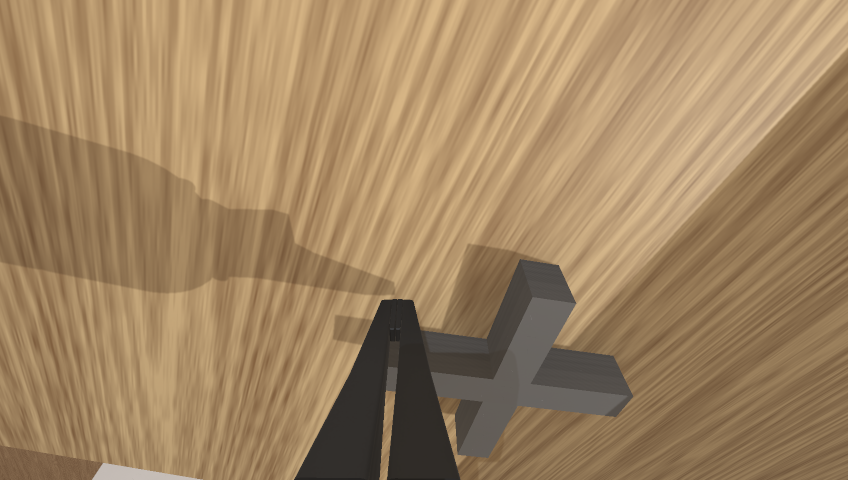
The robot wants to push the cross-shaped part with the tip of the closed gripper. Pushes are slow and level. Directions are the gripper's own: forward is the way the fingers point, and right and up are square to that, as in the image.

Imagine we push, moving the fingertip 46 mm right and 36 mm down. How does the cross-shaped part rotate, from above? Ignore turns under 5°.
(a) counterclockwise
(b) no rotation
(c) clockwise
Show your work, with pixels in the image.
The push goes from [397, 304] to [503, 363].
In the image, it goes mostly right.
The center of mass is at [501, 371]. Projected to the push's height, it's at [500, 364].
The push's line passes through the center of mass.
Pushing right, through the center of mass, slides it with almost no turn.
Answer: b

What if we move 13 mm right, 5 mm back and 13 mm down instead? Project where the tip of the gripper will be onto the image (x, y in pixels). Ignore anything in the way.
[429, 336]
